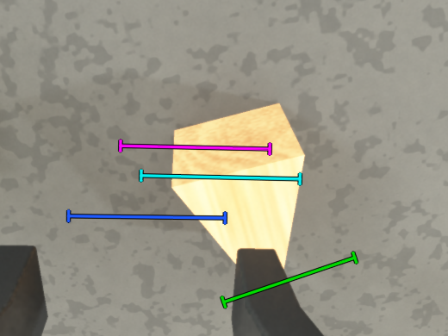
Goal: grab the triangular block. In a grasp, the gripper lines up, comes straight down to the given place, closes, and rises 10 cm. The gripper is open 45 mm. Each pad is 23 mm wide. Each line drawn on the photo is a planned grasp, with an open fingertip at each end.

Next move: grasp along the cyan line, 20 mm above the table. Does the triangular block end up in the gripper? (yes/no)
yes
